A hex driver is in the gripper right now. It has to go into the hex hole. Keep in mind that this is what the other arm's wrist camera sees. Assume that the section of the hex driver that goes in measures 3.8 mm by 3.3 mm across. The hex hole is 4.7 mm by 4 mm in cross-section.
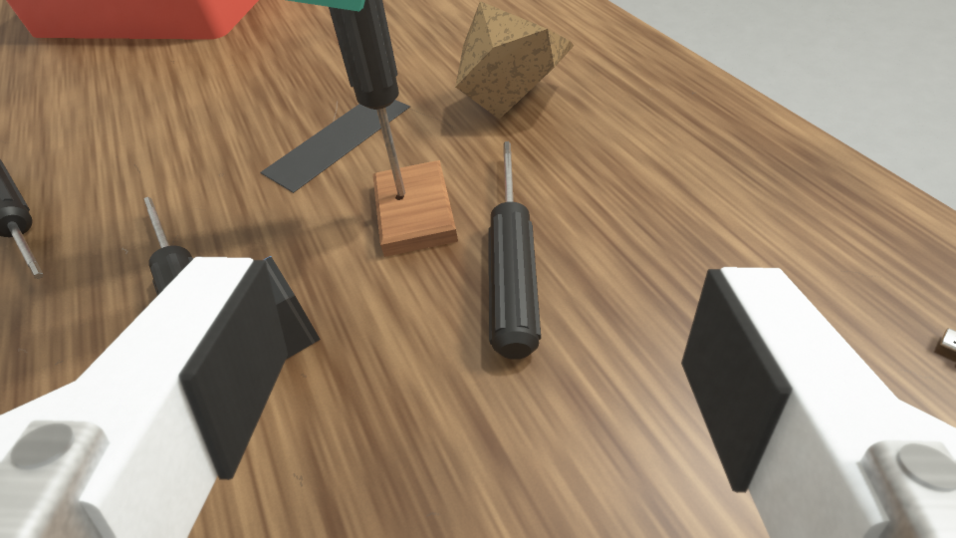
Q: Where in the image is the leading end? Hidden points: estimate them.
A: (401, 194)

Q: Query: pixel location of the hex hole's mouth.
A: (399, 197)

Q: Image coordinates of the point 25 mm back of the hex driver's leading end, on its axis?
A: (391, 150)

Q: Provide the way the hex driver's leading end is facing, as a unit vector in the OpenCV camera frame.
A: [0.09, 0.68, 0.73]

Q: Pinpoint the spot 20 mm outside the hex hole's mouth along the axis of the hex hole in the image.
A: (390, 164)

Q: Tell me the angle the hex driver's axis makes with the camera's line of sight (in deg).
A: 52°

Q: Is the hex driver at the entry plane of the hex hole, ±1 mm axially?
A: yes

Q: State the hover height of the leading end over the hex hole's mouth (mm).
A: 0.2 mm

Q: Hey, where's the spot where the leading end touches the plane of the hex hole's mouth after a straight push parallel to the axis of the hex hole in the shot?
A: (401, 194)

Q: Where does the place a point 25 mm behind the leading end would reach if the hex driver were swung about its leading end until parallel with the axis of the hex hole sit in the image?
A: (390, 152)

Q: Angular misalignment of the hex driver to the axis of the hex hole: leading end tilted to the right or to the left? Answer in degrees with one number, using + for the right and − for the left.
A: -1

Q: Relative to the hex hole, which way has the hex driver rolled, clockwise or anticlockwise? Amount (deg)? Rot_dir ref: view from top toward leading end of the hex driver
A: Hard to tell from this view: somewhere between 7° clockwise and 37° anticlockwise. I'd look again from closer, or from another side.

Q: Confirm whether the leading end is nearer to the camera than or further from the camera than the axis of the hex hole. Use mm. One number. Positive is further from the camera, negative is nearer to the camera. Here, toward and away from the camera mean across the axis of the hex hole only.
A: 1.4

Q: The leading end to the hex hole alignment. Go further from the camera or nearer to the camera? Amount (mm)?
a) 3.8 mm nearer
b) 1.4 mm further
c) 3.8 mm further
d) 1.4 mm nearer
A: d

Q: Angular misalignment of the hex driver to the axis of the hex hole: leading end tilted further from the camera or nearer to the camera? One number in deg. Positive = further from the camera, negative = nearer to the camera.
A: -3
